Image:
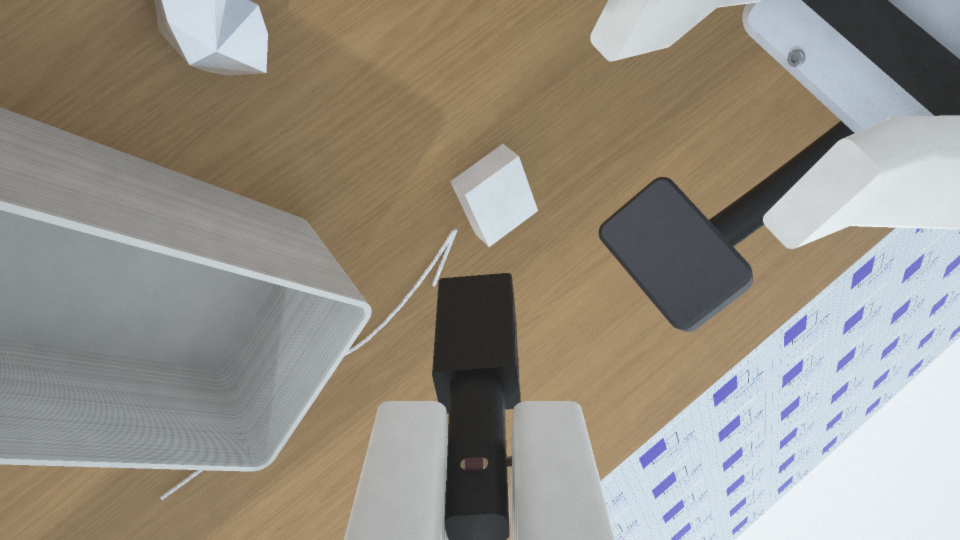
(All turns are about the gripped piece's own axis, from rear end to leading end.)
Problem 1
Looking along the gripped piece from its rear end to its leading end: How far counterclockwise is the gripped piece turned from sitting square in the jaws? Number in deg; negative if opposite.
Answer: 6
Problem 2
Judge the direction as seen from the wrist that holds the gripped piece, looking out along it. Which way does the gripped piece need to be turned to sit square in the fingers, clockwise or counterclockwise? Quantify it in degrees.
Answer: Clockwise, 6°
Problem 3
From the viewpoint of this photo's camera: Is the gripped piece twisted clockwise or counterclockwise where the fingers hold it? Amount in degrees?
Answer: Counterclockwise, 6°
